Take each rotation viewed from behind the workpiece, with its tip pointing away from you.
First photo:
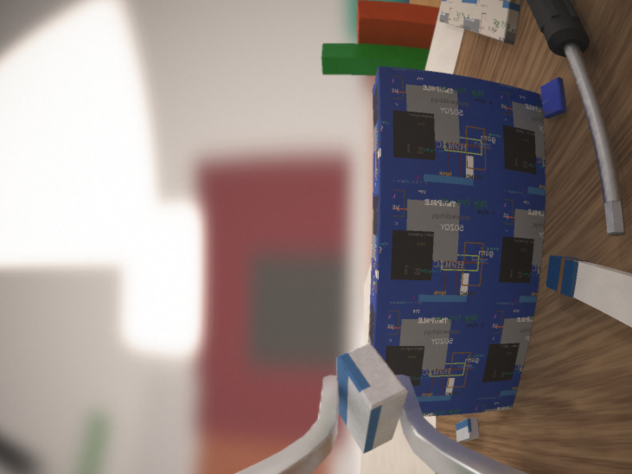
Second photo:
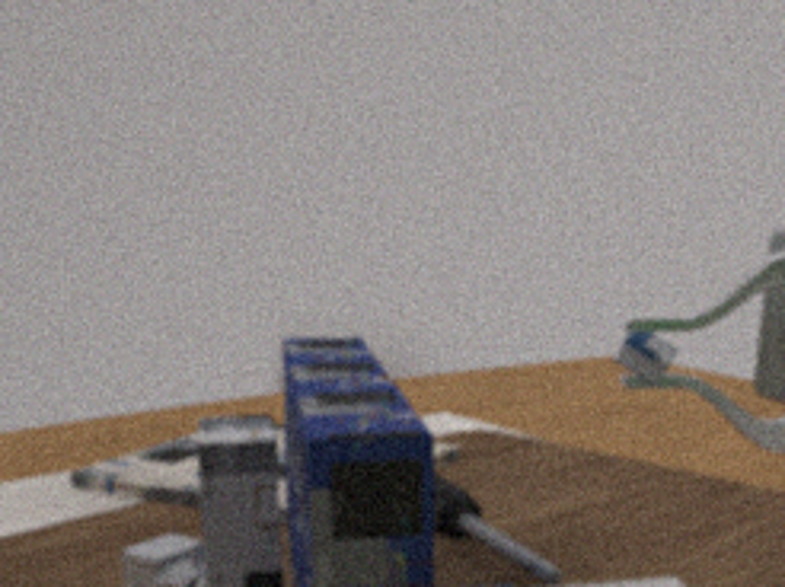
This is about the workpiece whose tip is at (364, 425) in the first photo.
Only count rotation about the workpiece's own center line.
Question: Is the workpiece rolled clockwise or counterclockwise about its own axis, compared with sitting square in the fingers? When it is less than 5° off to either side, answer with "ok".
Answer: counterclockwise

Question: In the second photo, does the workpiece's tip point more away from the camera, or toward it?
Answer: toward

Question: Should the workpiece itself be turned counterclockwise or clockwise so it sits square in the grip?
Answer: clockwise
